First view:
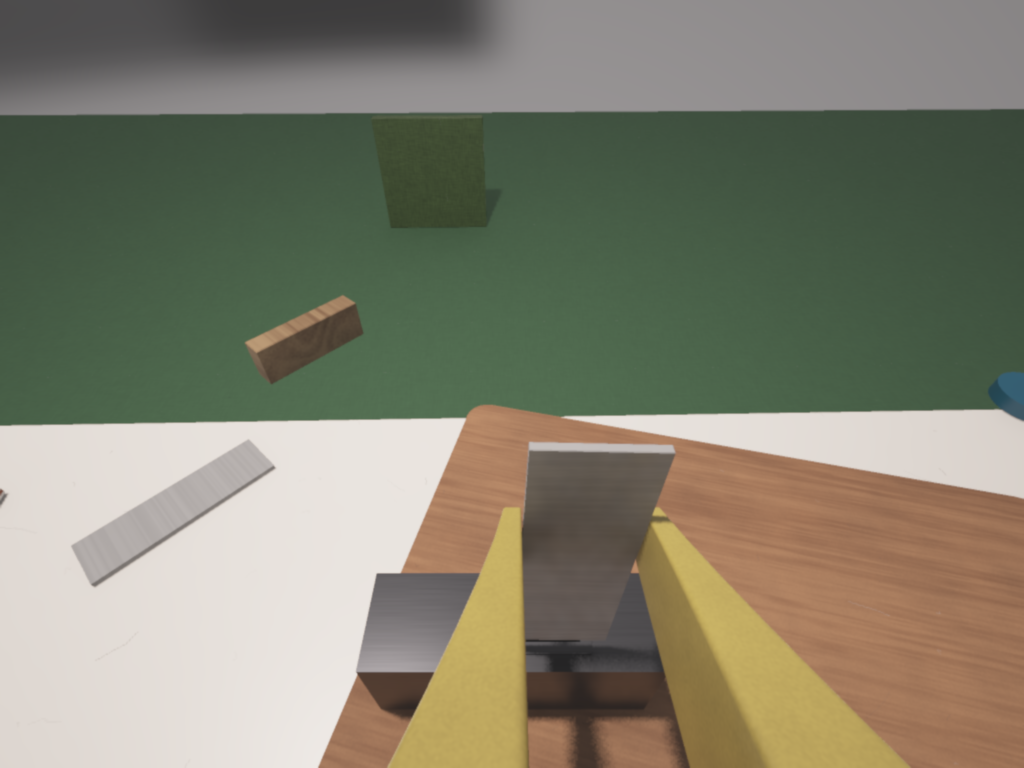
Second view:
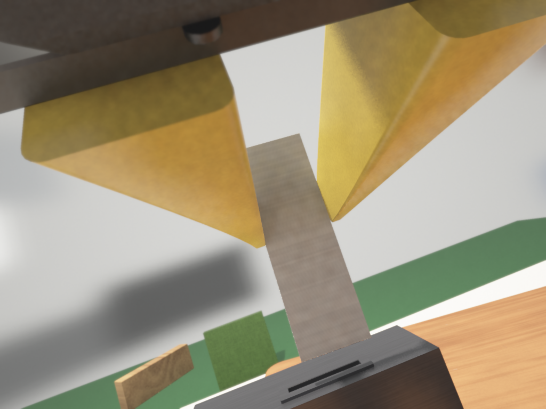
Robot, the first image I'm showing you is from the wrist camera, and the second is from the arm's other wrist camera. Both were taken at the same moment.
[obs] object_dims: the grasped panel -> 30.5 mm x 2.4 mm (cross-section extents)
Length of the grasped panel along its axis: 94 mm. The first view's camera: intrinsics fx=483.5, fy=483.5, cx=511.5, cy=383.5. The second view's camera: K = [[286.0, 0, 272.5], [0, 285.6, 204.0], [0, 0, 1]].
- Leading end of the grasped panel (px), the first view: [559, 636]
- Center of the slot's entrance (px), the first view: [534, 635]
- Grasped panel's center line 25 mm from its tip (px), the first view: [567, 601]
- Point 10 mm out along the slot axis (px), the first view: [535, 624]
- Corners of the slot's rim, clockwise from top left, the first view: [489, 630], [579, 630], [580, 641], [489, 641]
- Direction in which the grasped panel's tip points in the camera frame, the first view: [-0.03, 0.76, 0.65]
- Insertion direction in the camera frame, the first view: [0.00, 0.73, 0.68]
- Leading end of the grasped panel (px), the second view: [336, 349]
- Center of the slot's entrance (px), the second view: [324, 375]
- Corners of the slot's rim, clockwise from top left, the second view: [287, 388], [358, 359], [361, 363], [288, 392]
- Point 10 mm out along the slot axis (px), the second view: [316, 351]
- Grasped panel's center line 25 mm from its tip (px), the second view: [316, 288]
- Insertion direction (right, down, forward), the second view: [0.33, 0.94, -0.13]
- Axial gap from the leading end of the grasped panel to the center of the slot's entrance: 0.009 m
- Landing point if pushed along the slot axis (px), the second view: [344, 372]
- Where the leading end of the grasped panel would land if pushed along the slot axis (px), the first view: [557, 646]
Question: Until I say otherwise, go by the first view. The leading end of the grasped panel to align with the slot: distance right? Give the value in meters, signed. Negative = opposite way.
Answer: -0.008
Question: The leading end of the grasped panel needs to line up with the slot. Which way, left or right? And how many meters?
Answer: 0.008 m left
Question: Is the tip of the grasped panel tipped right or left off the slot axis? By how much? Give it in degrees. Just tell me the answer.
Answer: 1° left
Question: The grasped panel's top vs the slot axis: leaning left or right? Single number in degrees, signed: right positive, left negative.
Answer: 1
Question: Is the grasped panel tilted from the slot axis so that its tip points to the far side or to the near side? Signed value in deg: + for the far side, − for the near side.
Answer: -3
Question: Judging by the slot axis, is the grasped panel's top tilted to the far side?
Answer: Yes
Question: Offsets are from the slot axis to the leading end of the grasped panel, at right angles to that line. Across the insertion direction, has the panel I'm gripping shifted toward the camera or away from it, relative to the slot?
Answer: It has shifted toward the camera.
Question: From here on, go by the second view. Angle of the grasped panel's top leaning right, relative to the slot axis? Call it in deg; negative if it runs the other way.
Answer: 1
